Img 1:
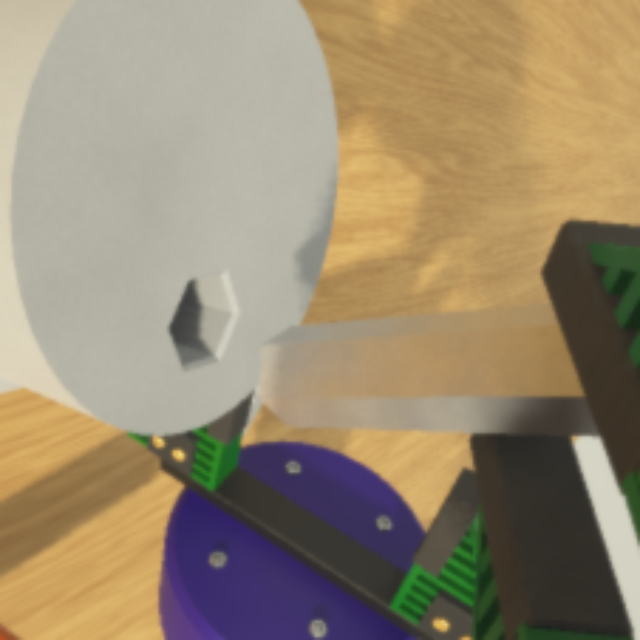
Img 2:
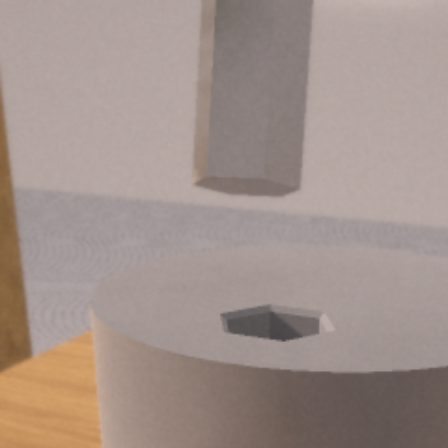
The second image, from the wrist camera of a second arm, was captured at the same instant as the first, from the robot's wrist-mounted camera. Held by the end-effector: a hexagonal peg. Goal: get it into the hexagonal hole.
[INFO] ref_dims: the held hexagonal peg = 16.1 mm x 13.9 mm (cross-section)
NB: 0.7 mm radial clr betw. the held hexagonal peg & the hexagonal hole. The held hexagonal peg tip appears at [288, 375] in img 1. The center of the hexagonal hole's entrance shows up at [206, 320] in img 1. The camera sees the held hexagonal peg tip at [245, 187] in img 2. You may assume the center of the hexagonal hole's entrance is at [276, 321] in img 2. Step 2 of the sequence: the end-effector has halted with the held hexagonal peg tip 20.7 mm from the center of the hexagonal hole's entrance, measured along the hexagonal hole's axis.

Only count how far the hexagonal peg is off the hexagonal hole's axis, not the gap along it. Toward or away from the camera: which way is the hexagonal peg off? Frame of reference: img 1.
Toward the camera
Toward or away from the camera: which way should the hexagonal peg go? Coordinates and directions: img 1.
Away from the camera
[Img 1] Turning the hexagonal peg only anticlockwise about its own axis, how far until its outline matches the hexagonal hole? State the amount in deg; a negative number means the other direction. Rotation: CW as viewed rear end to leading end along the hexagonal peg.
-12
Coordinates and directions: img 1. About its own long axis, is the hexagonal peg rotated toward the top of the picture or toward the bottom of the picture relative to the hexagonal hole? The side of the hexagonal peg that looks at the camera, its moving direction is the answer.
Down
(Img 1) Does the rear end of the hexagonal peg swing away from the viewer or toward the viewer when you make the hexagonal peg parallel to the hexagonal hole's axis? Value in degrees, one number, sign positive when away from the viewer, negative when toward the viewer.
10
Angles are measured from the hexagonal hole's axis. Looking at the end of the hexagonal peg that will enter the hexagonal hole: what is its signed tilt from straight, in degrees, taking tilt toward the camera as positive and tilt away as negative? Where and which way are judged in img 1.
-10°
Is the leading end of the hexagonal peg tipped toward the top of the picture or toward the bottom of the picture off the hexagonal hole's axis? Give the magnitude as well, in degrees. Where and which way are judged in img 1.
Down, 15 deg
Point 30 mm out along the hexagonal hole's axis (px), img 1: [354, 363]
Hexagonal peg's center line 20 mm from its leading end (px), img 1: [399, 372]
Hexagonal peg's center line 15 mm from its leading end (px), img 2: [252, 78]
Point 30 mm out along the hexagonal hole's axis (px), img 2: [279, 117]
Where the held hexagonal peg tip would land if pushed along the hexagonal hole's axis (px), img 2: [245, 325]
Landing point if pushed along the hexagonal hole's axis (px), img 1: [191, 344]
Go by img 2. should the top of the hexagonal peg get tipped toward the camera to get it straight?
yes
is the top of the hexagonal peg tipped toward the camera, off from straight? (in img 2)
no
